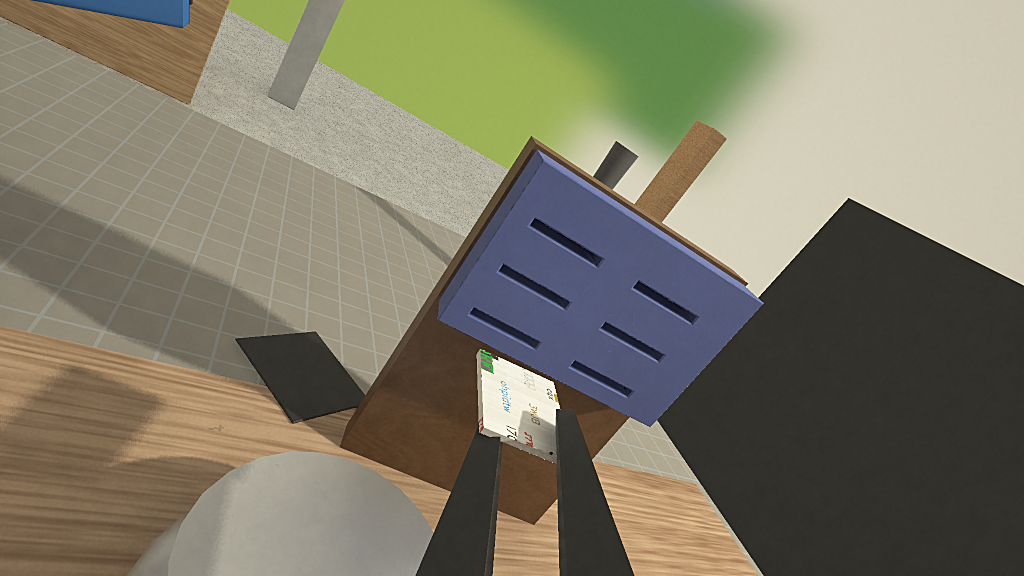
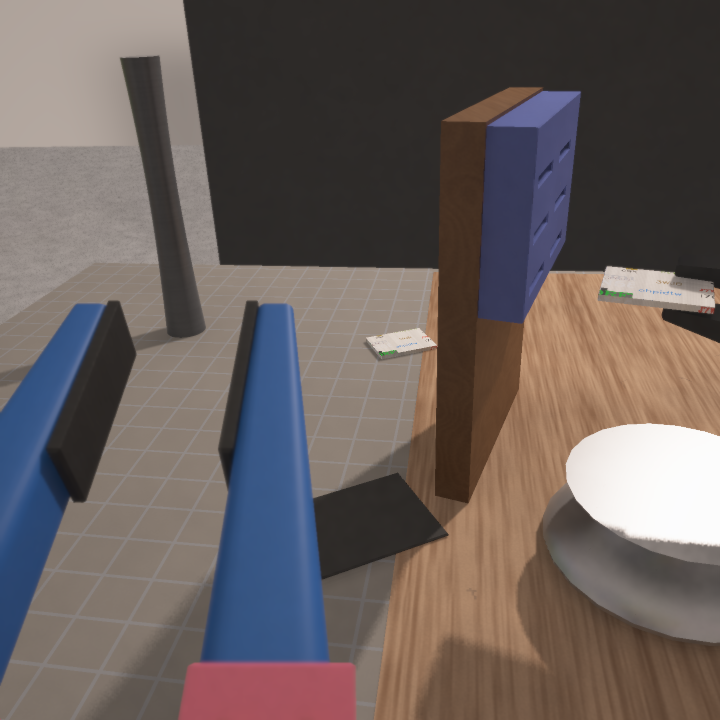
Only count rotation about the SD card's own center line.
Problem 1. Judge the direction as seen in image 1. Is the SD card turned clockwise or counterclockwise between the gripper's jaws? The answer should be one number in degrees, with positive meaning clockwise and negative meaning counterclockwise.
31
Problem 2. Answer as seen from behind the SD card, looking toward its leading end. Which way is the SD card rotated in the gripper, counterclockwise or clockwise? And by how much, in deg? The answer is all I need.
clockwise, 31°
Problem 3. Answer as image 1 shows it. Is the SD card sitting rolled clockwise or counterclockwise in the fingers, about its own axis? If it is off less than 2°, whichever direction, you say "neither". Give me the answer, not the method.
clockwise
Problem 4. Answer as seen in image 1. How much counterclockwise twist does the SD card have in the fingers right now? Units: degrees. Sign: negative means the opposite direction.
-31
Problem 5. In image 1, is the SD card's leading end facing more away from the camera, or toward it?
away
